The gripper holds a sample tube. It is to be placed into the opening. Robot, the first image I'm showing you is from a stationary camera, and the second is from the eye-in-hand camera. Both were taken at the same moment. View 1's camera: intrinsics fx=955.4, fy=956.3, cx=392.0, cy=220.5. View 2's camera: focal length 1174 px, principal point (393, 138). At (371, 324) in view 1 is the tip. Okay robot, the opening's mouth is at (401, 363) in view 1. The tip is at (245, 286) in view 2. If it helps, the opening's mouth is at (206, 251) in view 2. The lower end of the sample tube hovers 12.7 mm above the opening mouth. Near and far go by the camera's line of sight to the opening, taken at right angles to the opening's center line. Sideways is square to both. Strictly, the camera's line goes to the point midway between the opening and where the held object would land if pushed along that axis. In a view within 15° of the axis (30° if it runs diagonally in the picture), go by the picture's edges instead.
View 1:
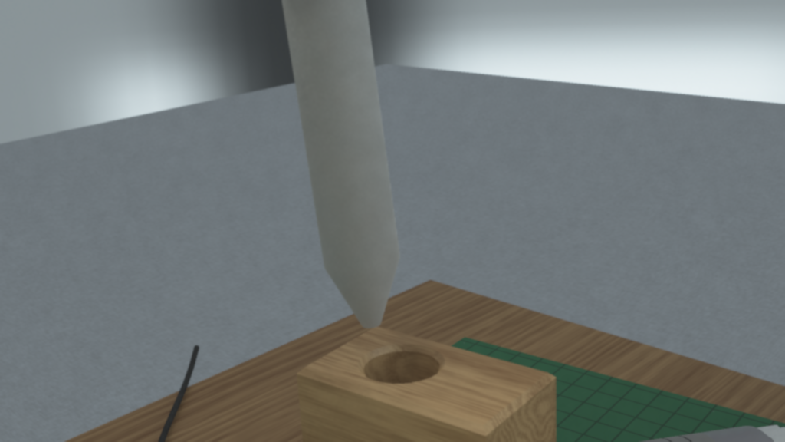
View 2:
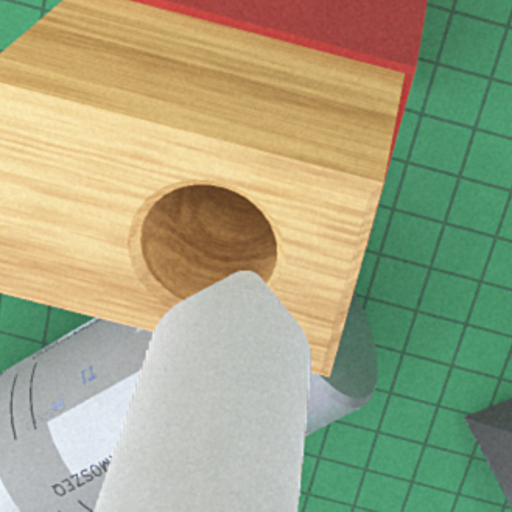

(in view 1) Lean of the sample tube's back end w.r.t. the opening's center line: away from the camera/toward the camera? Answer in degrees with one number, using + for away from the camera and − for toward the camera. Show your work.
If it were straight, the sample tube would be seen about 66° from end-on
It's seen about 68° from end-on
Its back end leans 68 - 66 = 2° away from the camera, so its tip points toward the camera
Answer: 2
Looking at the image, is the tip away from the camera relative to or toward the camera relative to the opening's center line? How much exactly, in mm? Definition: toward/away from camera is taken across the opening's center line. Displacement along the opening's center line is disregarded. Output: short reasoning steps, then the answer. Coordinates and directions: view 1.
View 1: tip at (371, 324), opening at (401, 363)
View 2: tip at (245, 286), opening at (206, 251)
Let g be the gap along the axis, d the offset away from view 1's camera, and s the offset to the right in view 1
s ≈ -8.9 mm
In view 1 it looks 12.7 mm out along the axis: 0.9 g + 0.45 d + 0.01 s = 12.7
In view 2 it looks 8.3 mm across the axis (right is positive): 0.76 d - 0.65 s = 8.3
Solving: g = 12.6 mm, d = 3.3 mm
Answer: Away, 3.3 mm
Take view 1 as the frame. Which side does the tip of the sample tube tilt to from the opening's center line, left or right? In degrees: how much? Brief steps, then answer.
Tip at (371, 324)
50 mm back along its center line: (349, 174)
If it were straight, that would be at (362, 174)
The difference has a component of 12.8 px left
At about 3.26 px/mm, that's 12.8 / 3.26 = 3.9 mm
Its back end leans asin(3.9 / 50) = 4° that way, so its tip points right
Answer: Right, 4°
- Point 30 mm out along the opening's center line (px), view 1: (396, 276)
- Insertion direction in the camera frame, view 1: [0.05, 0.95, 0.31]
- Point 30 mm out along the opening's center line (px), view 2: (163, 345)
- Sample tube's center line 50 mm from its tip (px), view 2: (204, 485)
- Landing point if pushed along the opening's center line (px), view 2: (259, 249)
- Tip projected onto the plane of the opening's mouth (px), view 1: (373, 360)
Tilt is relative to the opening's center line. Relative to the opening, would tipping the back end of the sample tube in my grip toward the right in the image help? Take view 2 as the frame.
No
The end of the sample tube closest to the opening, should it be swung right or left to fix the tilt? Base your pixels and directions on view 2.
It should be swung right.
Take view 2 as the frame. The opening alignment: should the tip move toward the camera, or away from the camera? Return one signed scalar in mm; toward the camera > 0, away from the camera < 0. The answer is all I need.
-4.4
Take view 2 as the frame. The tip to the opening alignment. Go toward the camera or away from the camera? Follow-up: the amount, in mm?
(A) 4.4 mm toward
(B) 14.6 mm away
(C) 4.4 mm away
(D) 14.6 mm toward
C
